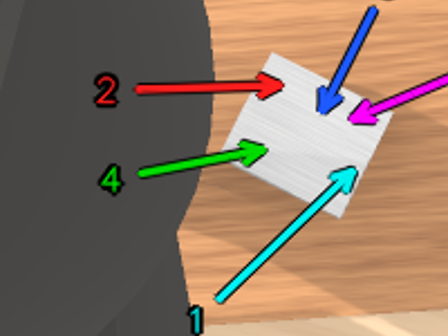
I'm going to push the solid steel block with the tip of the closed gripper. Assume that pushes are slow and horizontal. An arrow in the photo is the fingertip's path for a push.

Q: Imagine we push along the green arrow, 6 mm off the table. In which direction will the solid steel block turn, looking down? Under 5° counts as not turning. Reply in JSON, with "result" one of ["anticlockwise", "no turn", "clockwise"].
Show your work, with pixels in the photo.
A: The push goes from (141, 173) to (261, 149).
In the photo, it goes mostly right.
The center of mass is at (307, 138).
The push's line passes through the center of mass.
Pushing right, through the center of mass, slides it with almost no turn.
Answer: {"result": "no turn"}
